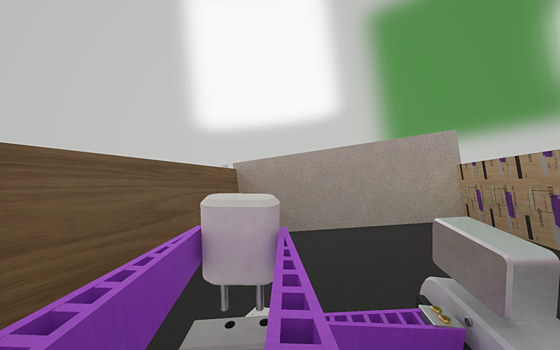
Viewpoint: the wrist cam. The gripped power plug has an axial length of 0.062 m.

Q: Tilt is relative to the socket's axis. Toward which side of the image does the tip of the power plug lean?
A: Left

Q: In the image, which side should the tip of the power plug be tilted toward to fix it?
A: Right

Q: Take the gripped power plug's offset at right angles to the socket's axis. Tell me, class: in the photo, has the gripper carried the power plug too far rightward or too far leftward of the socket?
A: It has carried it too far leftward.

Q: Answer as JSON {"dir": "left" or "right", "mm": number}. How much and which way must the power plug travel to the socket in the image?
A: {"dir": "right", "mm": 1.6}

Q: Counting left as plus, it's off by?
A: 1.6 mm

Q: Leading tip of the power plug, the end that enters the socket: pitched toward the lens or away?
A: Away

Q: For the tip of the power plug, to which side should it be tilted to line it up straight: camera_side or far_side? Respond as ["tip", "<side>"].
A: ["tip", "camera_side"]

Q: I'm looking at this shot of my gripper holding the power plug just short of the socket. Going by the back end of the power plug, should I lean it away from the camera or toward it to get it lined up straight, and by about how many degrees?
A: Away from the camera, 2°
